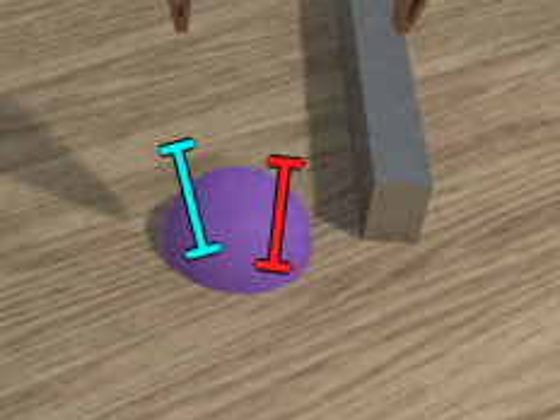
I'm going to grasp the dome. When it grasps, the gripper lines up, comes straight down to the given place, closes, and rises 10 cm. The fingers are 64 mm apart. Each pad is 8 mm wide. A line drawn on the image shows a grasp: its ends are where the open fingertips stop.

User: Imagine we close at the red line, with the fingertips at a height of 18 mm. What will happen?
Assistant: It slips out of the fingers as they lift.
